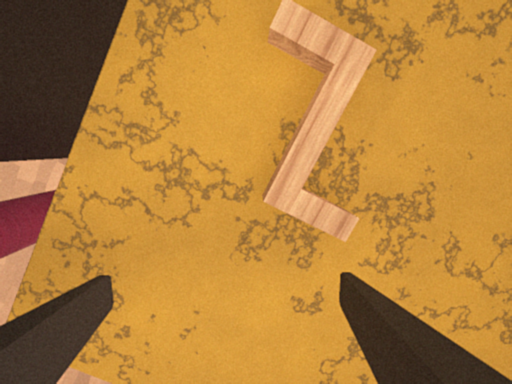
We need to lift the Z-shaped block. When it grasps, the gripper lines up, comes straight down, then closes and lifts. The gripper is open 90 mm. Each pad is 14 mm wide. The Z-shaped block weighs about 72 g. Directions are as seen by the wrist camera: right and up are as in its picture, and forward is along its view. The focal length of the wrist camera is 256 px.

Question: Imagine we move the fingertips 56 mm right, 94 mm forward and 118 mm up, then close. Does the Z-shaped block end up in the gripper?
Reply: Yes
